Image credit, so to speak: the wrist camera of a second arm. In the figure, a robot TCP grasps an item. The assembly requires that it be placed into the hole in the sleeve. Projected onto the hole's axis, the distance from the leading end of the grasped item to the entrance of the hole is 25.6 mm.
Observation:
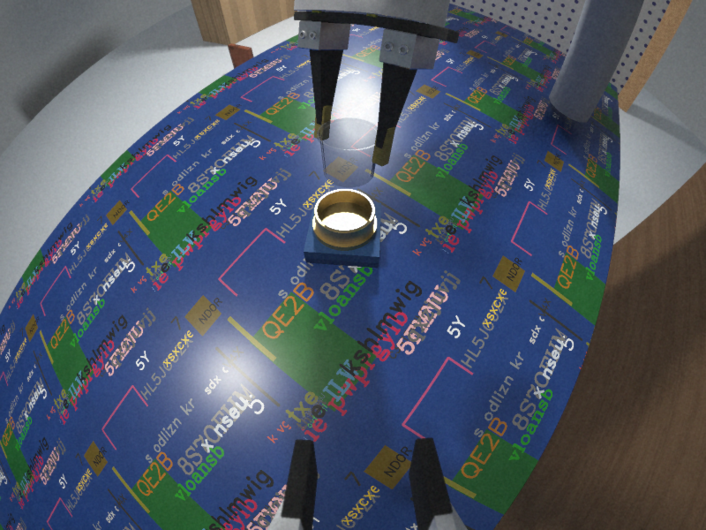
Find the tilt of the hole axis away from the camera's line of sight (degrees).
44
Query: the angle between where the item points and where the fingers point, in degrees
12
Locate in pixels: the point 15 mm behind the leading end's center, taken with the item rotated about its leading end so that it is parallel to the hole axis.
(349, 152)
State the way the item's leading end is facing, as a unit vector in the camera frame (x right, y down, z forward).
[-0.03, 0.56, 0.83]
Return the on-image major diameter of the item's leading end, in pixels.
50
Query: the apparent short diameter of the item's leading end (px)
31
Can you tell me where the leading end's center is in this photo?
(348, 171)
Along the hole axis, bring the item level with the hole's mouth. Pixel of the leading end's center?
(348, 199)
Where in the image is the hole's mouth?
(344, 209)
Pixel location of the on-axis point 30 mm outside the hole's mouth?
(344, 175)
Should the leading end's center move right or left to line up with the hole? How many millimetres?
3 mm left
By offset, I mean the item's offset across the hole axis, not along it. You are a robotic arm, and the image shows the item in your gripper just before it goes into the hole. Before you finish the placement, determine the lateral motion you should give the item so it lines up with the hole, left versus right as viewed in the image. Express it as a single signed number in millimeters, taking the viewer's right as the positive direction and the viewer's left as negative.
-3 mm
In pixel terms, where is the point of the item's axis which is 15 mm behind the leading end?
(349, 152)
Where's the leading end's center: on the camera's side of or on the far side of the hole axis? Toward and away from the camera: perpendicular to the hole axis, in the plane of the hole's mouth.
far side
